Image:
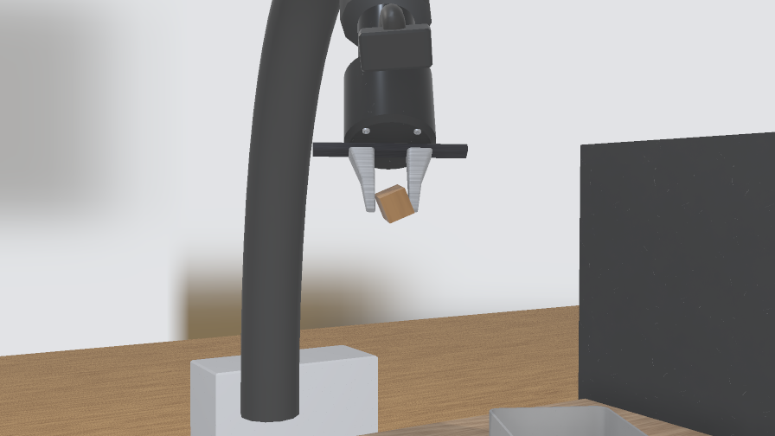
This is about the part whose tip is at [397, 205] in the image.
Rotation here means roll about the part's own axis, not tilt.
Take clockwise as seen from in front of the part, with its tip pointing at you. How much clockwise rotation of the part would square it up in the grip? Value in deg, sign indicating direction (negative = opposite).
+23.2
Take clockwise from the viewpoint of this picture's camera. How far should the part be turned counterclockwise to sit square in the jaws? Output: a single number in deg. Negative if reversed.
-23.2
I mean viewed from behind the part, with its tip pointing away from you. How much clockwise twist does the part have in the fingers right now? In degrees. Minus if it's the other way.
+23.2
